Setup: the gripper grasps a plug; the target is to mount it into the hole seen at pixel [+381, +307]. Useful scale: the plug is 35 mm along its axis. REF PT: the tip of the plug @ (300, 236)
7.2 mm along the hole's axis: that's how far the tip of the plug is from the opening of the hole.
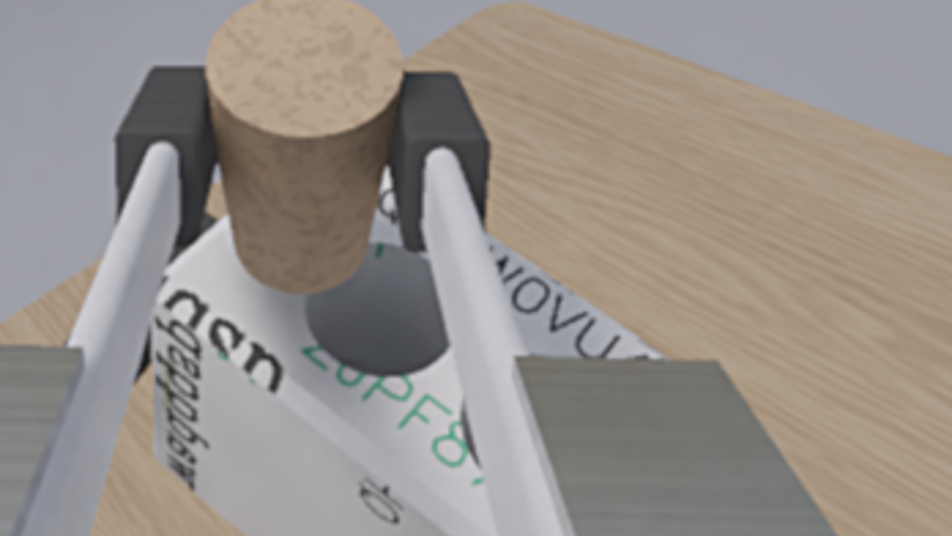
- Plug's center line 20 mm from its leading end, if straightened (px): (315, 145)
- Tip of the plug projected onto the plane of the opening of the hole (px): (296, 265)

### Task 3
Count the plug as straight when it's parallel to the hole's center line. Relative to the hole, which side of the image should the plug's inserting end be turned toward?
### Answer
Left

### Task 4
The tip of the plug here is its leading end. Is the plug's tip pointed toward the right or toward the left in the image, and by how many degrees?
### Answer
Toward the right, 4.5°
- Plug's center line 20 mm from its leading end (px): (302, 142)
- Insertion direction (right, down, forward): [-0.09, 0.60, 0.80]

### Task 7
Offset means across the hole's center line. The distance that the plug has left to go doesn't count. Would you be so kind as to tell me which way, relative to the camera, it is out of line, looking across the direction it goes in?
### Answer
Away from the camera

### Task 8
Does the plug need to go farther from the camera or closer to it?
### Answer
Closer to the camera, by 3.7 mm.
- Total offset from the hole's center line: 13.4 mm
